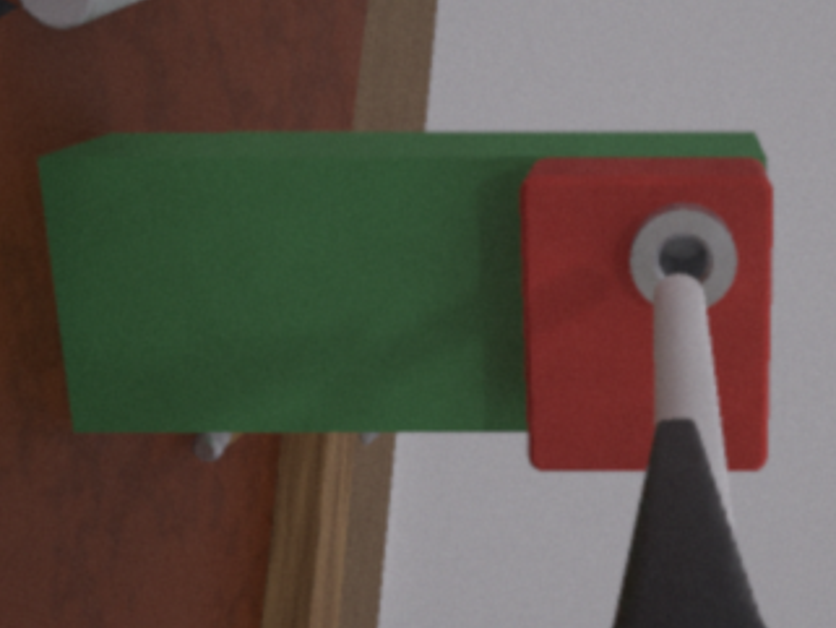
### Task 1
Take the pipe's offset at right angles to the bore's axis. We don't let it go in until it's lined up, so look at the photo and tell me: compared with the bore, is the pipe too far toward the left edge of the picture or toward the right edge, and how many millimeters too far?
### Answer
Toward the left edge, 1 mm

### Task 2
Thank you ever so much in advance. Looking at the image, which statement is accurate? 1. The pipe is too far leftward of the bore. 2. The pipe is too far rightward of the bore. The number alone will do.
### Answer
1

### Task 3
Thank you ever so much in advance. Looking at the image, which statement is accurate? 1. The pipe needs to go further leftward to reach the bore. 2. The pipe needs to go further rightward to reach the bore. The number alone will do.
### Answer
2

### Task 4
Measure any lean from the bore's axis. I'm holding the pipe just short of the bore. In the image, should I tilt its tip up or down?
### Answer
Down
